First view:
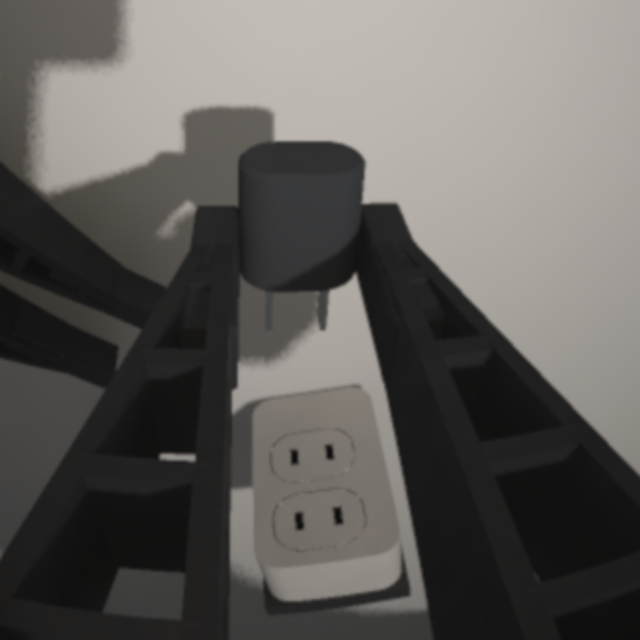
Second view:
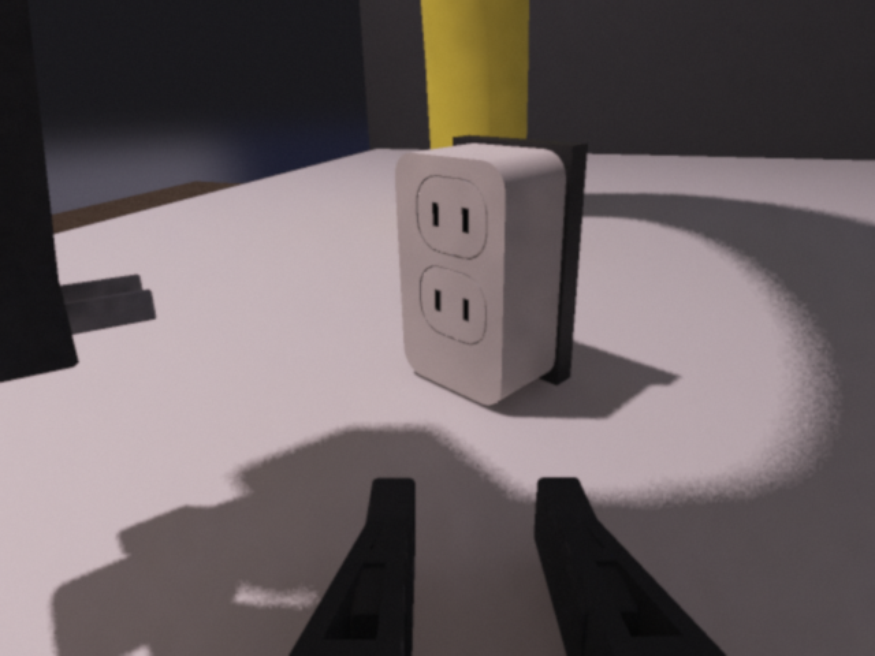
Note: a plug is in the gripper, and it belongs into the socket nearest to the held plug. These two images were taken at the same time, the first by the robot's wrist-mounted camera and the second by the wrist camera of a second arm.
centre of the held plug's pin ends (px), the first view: [294, 324]
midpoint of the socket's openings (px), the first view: [318, 518]
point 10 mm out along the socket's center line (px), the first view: [315, 503]
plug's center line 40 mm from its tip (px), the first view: [301, 180]
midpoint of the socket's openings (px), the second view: [450, 217]
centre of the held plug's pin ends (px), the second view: [148, 295]
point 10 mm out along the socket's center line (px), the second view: [426, 223]
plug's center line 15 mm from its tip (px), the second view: [67, 308]
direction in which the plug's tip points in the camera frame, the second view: [0.82, -0.21, 0.53]
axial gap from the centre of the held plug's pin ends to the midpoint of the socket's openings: 89.0 mm
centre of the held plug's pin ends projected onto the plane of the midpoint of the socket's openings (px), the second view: [440, 220]
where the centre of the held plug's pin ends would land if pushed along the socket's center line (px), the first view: [331, 513]
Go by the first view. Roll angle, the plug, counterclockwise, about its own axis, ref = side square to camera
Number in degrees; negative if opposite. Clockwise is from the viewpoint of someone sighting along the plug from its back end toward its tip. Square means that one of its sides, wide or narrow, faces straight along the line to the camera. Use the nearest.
6
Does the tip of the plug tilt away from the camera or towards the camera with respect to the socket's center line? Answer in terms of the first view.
away
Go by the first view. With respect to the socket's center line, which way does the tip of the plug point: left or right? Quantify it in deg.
left, 10°
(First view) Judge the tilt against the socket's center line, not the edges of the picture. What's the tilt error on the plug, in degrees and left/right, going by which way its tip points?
10° left
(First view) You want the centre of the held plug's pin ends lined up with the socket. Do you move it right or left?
left
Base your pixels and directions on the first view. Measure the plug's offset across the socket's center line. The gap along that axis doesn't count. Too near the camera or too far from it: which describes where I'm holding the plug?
Too far from it.
